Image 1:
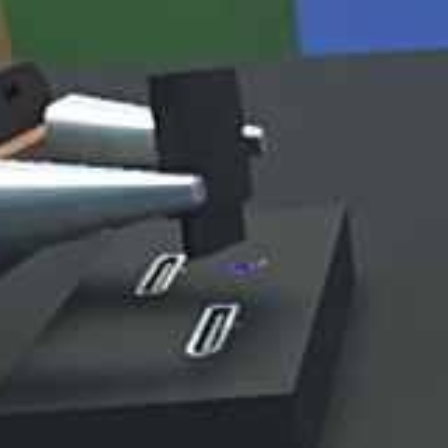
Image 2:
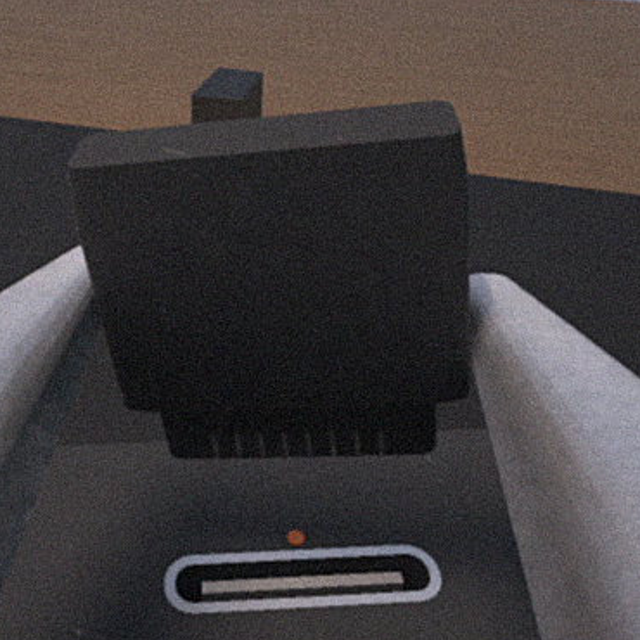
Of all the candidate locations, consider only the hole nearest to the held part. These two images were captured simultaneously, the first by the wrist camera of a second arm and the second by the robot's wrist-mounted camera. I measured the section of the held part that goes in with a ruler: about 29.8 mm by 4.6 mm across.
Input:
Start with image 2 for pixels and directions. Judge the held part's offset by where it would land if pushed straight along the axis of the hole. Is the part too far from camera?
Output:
Yes
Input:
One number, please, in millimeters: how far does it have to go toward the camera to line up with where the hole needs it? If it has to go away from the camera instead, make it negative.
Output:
+3.2 mm
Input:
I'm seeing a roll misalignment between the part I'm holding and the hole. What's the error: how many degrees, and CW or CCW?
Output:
10° CW
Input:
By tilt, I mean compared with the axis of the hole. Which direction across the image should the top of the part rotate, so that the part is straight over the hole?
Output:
Right
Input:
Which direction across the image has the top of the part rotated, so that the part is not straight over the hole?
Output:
Left
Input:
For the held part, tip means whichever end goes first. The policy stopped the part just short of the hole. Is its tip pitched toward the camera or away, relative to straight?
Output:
Its tip is pitched away from the camera.
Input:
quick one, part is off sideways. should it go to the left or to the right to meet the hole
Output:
to the right
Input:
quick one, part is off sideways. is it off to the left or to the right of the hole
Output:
to the left
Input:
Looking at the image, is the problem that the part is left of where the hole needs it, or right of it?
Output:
It's left of it.
